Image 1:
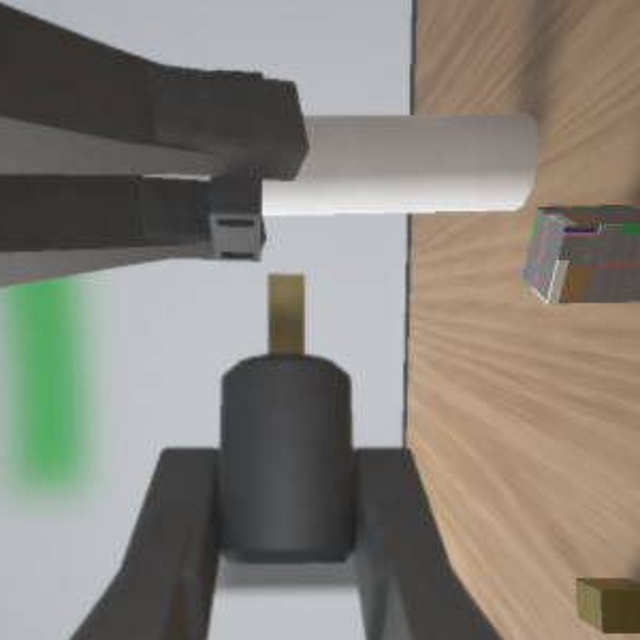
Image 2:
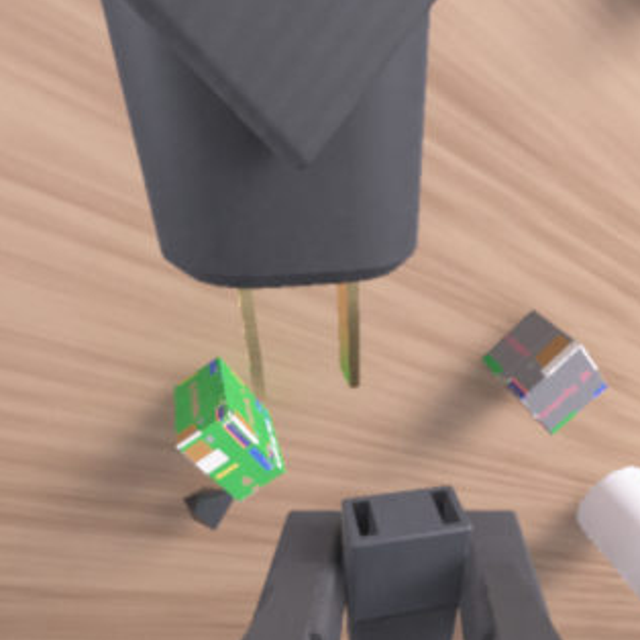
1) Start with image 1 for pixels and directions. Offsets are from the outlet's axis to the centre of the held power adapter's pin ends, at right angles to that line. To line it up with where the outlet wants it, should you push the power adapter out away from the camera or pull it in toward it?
Push out
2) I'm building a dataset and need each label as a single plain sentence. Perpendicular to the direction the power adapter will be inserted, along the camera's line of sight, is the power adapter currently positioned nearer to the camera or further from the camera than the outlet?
It is positioned nearer to the camera.
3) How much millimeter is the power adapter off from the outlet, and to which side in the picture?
9.8 mm to the right
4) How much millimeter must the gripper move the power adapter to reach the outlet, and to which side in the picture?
9.8 mm to the left
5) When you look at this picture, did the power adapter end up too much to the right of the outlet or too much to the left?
right
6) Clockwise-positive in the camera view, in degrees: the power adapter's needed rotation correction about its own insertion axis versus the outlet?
3.4°
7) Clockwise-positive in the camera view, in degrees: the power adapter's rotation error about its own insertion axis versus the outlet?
-3.4°
